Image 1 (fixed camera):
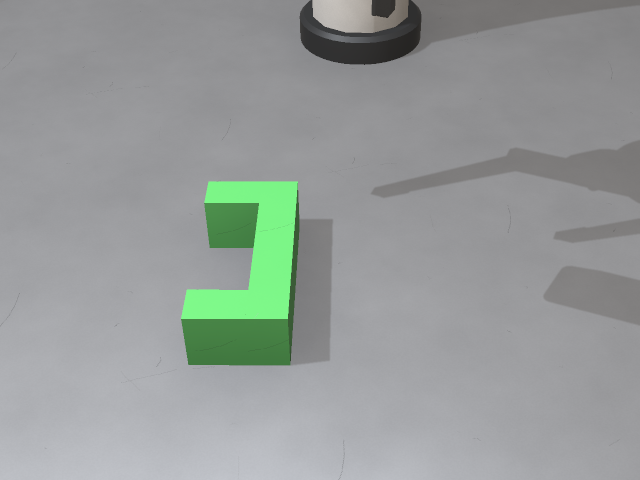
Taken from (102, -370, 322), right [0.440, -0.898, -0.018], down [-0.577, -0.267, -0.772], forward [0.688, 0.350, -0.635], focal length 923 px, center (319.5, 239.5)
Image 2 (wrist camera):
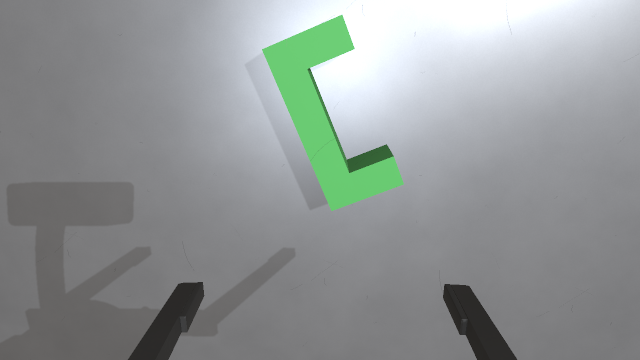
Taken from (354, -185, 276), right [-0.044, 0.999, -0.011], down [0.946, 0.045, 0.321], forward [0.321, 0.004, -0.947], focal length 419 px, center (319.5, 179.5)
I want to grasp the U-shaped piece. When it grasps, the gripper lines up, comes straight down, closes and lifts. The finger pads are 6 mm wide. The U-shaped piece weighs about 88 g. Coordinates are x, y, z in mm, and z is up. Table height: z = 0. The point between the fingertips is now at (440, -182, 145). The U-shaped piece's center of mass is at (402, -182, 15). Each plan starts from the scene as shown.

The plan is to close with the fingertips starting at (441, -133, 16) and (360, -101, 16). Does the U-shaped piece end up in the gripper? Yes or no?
No

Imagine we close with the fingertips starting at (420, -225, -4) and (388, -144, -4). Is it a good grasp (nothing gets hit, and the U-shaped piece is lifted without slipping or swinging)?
No.

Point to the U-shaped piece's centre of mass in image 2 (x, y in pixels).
(327, 119)

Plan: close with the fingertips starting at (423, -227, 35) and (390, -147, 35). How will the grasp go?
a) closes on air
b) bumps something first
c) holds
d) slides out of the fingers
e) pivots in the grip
a

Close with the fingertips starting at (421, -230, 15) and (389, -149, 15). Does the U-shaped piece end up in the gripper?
Yes

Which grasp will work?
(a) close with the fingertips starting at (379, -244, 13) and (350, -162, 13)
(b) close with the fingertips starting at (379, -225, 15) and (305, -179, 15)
(a)

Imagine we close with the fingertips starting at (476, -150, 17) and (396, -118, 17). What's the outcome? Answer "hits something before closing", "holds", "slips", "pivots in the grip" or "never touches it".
slips

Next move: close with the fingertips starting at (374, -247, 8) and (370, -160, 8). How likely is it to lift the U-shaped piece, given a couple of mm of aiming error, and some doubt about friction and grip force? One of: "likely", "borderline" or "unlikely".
likely

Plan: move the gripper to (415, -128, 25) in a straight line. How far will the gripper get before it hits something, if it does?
About 129 mm

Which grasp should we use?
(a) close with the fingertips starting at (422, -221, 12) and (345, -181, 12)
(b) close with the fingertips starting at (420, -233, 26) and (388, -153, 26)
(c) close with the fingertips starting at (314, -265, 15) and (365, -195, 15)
(b)

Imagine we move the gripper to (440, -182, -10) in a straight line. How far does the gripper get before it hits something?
About 115 mm
